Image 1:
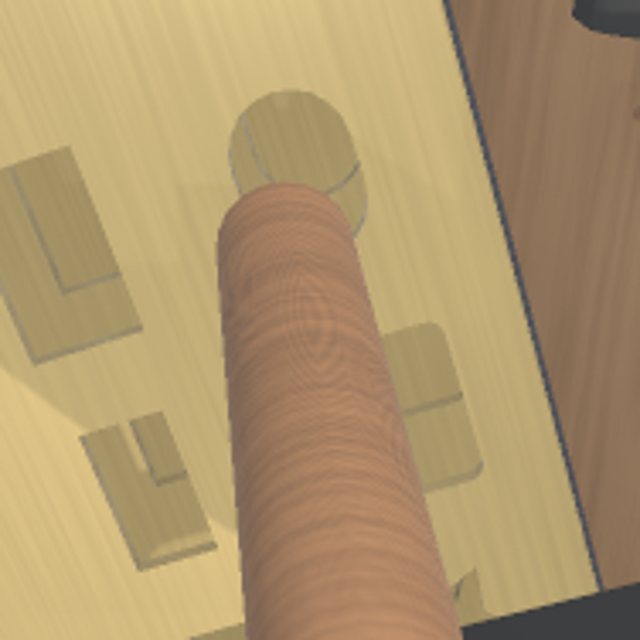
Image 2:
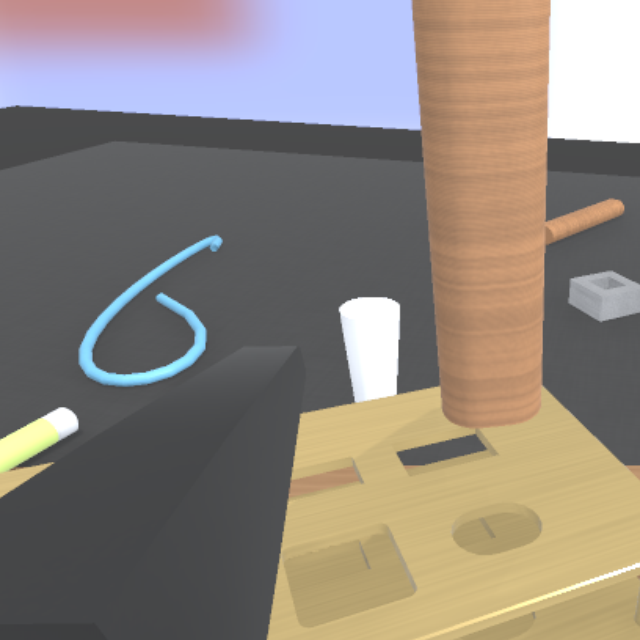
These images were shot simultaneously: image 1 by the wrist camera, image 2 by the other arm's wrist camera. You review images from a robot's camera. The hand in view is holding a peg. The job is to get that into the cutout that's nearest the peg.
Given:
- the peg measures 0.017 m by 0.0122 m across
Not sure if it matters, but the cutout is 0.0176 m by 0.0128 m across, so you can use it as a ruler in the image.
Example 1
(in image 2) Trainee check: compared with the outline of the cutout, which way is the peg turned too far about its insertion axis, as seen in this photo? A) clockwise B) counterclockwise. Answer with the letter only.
A
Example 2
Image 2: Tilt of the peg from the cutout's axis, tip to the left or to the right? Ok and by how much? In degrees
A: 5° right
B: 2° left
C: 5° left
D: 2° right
D
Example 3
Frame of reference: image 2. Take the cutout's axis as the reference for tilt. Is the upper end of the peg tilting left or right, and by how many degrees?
Left, 2 degrees
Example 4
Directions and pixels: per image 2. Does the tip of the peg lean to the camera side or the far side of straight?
It leans to the far side, by 5°.
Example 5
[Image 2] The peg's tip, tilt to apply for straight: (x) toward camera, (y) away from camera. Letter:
x
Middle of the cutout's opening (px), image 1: [298, 178]
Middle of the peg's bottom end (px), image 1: [286, 276]
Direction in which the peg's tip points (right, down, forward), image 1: [-0.09, -0.59, 0.80]
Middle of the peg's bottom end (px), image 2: [491, 404]
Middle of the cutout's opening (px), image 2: [497, 527]
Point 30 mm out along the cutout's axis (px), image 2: [502, 389]
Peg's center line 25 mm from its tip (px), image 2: [488, 270]
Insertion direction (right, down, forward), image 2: [-0.02, 0.88, 0.47]
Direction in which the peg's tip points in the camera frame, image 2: [0.02, 0.84, 0.55]
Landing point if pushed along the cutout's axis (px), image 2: [488, 525]
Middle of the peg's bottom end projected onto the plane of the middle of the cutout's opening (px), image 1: [291, 193]
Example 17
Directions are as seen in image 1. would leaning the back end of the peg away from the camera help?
no
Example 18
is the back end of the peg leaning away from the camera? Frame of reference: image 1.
yes
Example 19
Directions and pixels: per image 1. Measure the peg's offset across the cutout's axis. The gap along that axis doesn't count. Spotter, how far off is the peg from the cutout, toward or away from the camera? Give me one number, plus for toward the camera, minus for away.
-2 mm
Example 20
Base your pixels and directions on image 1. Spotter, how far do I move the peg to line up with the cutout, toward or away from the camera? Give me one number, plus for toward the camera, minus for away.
+2 mm
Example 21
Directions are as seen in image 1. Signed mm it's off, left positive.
1 mm
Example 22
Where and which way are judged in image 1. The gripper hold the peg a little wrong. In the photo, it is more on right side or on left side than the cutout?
Left side
